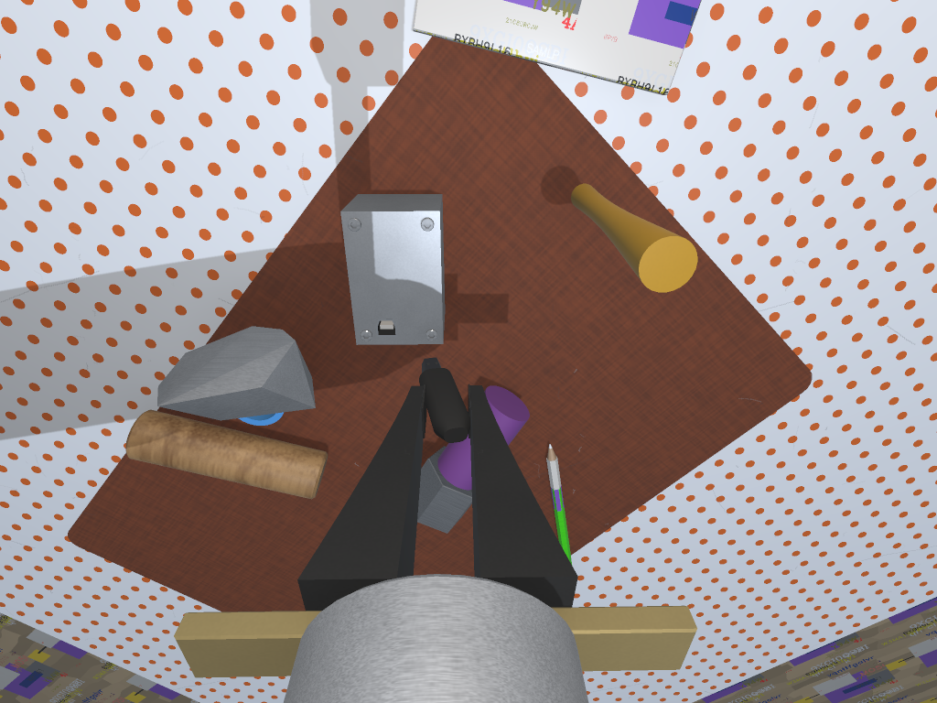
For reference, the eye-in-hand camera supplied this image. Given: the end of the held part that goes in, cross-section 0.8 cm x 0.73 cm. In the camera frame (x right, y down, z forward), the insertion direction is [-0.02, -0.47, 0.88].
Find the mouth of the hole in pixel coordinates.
(386, 327)

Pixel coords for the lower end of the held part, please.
(430, 365)

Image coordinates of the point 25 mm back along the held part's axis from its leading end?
(441, 393)

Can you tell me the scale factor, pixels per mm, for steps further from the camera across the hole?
1.9

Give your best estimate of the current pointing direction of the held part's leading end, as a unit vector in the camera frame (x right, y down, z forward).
[-0.24, -0.44, 0.87]

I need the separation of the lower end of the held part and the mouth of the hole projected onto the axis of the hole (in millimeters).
25.1

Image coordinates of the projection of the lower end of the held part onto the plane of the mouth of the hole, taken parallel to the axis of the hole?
(433, 339)

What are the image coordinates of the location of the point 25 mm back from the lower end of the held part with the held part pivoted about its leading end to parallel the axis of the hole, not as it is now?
(427, 395)

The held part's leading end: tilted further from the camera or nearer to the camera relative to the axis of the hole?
further

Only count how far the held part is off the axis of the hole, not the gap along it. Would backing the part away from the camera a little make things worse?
Yes

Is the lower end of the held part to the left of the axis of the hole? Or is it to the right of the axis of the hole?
right

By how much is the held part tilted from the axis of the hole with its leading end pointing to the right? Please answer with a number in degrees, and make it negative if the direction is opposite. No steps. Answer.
-11.9

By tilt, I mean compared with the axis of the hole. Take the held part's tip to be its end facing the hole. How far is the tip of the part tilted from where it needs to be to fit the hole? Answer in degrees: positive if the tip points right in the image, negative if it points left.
-11.9°
